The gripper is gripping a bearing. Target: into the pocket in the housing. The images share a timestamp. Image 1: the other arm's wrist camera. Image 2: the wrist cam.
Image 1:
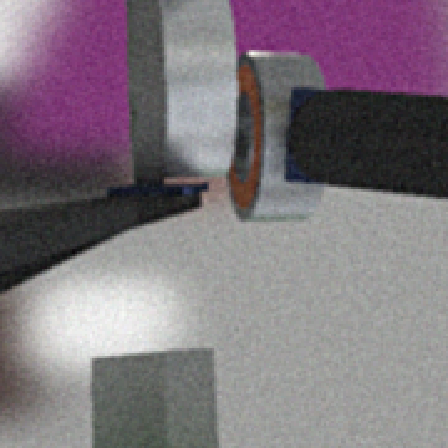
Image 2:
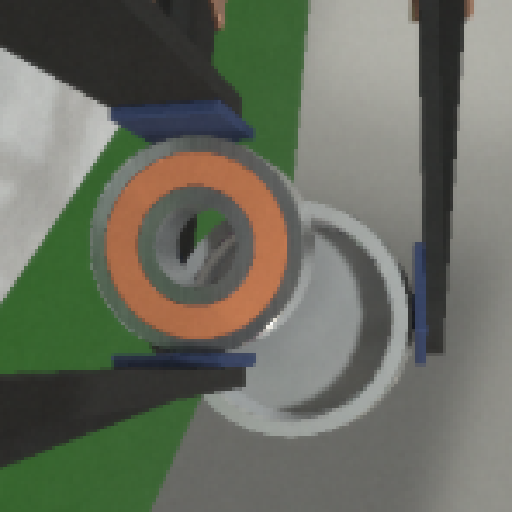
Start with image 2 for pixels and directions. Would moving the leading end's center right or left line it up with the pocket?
Right

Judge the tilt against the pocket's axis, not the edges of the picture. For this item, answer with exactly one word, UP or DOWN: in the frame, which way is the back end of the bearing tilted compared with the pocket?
DOWN

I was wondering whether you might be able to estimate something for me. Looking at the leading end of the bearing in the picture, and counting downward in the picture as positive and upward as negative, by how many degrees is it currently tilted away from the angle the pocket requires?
-3°

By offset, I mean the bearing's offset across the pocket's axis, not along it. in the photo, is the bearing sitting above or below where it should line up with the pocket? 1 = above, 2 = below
1
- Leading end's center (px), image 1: [242, 137]
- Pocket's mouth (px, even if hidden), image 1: [221, 85]
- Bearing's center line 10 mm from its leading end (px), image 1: [281, 137]
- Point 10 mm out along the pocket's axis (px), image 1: [257, 84]
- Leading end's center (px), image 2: [214, 248]
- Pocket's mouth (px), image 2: [289, 318]
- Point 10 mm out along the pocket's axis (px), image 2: [282, 318]
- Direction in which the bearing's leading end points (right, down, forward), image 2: [0.11, -0.08, 0.99]
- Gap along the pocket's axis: 2.7 mm
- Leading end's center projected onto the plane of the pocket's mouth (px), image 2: [217, 249]
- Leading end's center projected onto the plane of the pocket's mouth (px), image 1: [231, 137]
